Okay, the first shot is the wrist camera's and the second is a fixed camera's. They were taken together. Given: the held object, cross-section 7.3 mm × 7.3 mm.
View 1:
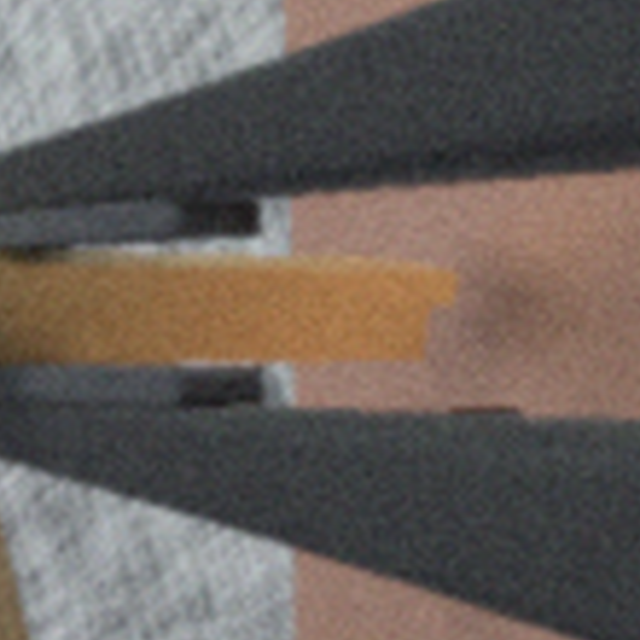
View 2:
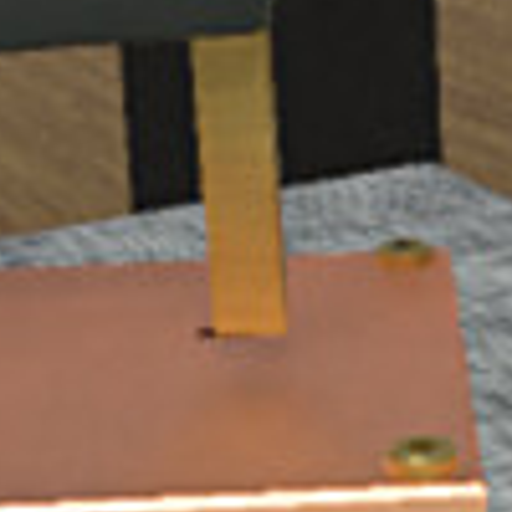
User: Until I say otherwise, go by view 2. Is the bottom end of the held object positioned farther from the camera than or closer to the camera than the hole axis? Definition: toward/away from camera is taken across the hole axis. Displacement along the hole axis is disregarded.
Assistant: Closer
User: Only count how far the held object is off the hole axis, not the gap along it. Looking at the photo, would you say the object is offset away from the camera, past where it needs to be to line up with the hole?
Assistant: No
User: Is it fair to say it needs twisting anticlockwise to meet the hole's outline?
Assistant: Yes
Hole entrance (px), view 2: (236, 325)
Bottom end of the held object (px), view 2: (257, 323)
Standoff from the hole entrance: 4.0 mm
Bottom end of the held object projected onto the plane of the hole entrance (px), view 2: (259, 359)
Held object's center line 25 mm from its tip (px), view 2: (239, 87)
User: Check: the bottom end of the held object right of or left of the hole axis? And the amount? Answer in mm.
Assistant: Right, 2.1 mm
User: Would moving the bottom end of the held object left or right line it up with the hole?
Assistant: Left
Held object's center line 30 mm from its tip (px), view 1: (103, 310)
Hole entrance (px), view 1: (483, 460)
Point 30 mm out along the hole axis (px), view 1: (172, 480)
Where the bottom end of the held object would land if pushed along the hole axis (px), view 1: (456, 311)
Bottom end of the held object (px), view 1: (420, 311)
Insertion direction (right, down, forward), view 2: [0.04, 0.96, 0.27]
